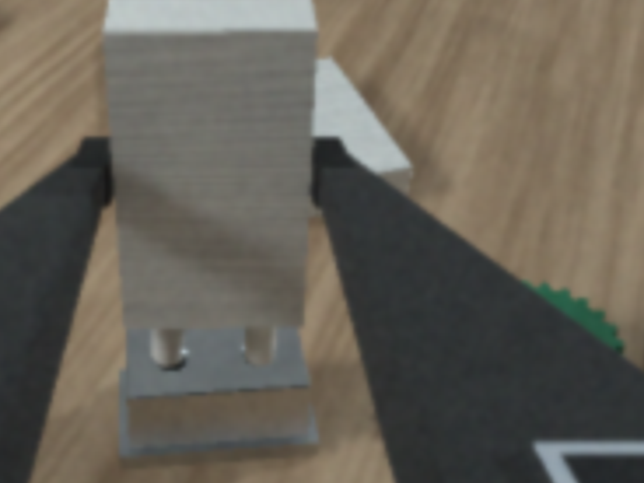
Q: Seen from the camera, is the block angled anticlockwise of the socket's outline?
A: No
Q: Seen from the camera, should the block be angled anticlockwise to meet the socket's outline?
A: Yes
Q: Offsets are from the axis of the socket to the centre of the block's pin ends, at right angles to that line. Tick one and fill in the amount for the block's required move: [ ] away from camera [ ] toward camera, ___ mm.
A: Away from camera, 8 mm
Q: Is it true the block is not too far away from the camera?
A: Yes
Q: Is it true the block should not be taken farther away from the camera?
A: No
